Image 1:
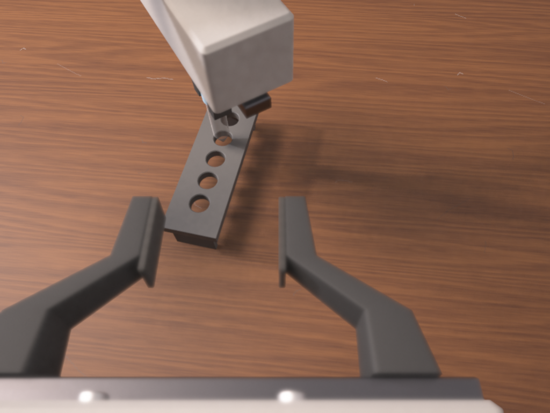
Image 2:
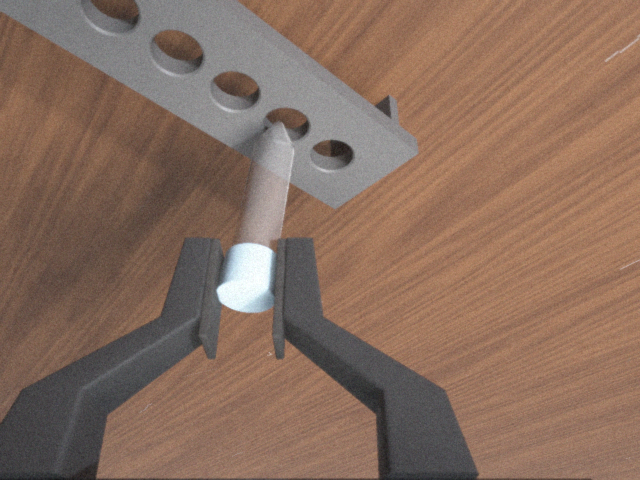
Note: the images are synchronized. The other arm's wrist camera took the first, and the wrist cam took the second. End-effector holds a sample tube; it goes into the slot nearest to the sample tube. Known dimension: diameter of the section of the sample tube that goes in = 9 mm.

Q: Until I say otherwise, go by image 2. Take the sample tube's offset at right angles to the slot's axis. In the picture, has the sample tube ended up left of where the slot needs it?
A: Yes
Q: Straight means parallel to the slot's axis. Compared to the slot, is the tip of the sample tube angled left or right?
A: Right.
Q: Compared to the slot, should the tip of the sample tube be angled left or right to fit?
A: Left.
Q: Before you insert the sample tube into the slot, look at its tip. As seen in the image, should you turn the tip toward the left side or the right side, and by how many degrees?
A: The left side, 5 degrees
